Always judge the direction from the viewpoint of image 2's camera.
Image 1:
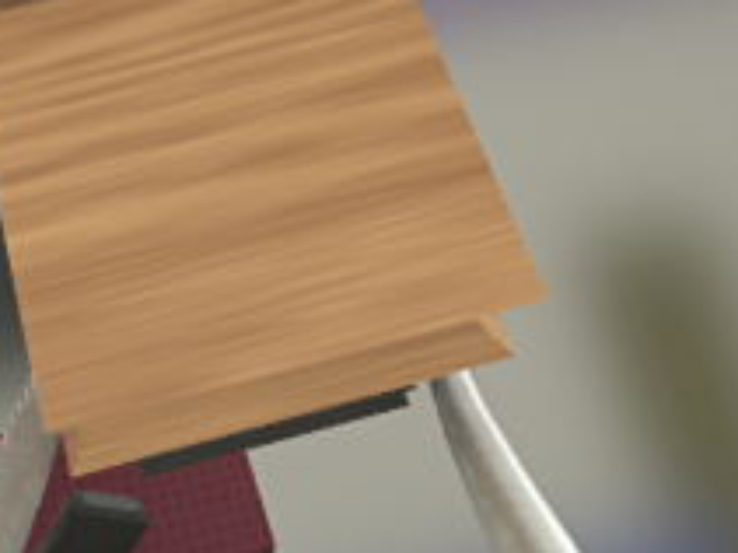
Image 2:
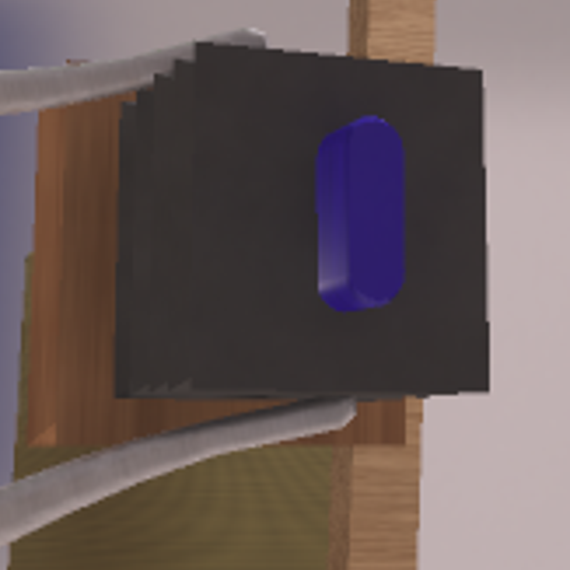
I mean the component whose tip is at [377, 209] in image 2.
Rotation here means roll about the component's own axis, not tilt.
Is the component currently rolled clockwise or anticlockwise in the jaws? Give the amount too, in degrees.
Clockwise, 16°
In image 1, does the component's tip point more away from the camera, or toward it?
Away
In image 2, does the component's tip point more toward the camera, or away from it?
Toward
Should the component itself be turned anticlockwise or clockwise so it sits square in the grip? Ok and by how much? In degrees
Anticlockwise, 16°
